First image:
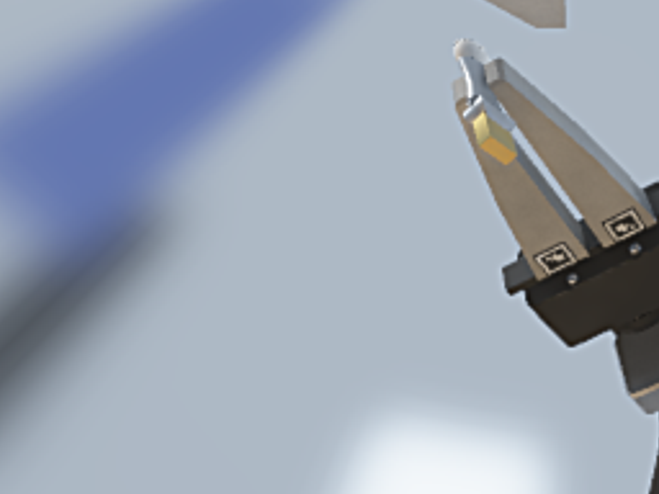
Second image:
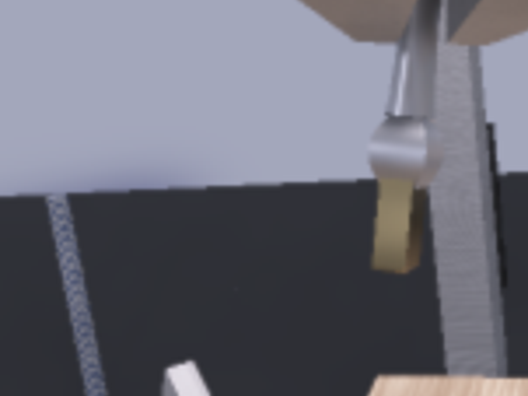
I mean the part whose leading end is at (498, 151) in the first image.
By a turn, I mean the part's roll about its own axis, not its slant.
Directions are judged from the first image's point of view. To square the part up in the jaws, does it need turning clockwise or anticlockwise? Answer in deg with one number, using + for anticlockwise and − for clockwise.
-15.9
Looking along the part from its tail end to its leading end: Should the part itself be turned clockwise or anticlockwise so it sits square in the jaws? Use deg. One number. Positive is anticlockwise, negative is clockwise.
+15.9
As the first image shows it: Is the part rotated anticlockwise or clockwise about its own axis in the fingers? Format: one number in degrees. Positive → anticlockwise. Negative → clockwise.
+15.9
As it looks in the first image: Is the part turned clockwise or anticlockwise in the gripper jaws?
anticlockwise
